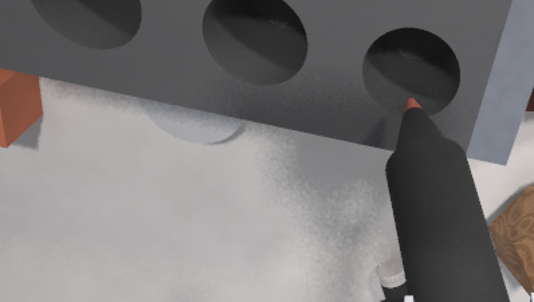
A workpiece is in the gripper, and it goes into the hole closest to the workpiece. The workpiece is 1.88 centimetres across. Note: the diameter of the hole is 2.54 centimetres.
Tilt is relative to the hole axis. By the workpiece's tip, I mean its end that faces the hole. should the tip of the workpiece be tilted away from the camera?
yes

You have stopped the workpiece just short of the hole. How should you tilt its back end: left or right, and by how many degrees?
Left, 14°

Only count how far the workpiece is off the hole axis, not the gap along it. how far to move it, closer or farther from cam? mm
closer, 2.4 mm
